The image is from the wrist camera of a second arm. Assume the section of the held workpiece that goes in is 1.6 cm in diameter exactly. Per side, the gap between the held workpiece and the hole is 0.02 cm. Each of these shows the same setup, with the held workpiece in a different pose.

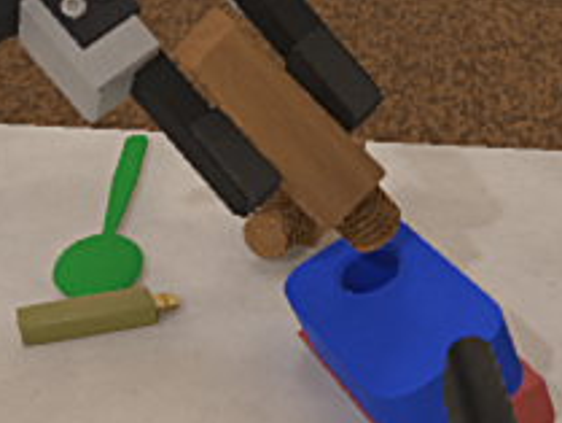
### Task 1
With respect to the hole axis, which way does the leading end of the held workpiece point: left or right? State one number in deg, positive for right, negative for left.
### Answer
14

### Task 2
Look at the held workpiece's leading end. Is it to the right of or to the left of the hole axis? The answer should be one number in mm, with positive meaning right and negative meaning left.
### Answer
6.0

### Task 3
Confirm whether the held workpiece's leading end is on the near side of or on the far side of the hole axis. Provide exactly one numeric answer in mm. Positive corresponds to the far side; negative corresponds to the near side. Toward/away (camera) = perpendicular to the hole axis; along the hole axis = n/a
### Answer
2.5

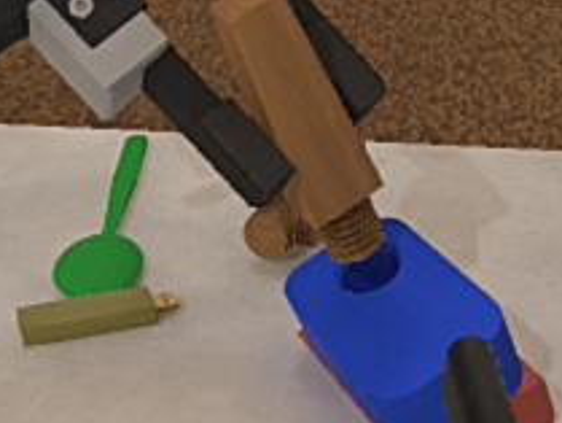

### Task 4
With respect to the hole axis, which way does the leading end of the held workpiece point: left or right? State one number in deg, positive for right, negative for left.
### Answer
0

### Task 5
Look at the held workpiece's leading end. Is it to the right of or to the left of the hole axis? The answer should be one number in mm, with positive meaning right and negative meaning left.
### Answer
0.0

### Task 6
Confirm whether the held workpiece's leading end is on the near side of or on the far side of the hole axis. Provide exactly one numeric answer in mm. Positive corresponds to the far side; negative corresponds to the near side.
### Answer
0.0

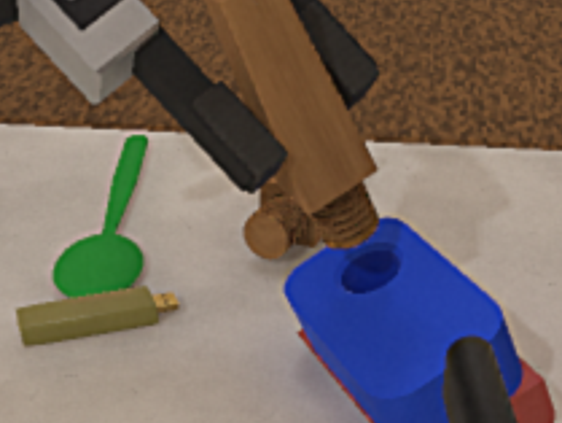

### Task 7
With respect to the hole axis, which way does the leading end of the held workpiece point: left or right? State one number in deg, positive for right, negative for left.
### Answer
0

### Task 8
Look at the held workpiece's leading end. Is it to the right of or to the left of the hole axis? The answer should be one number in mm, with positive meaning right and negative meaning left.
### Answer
0.0

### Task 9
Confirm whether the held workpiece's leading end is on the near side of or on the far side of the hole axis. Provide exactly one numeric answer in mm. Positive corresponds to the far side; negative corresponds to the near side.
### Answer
0.0

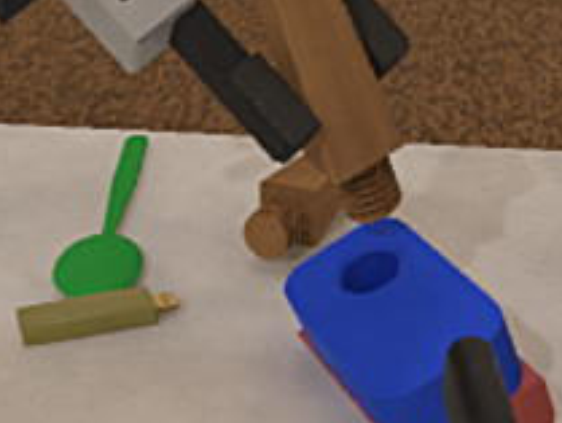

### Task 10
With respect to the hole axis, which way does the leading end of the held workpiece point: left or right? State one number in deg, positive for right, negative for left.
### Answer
-2

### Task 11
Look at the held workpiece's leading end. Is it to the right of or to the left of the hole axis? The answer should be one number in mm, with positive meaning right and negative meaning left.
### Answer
8.0

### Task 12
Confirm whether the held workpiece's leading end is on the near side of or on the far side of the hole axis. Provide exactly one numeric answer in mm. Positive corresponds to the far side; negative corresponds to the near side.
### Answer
8.3
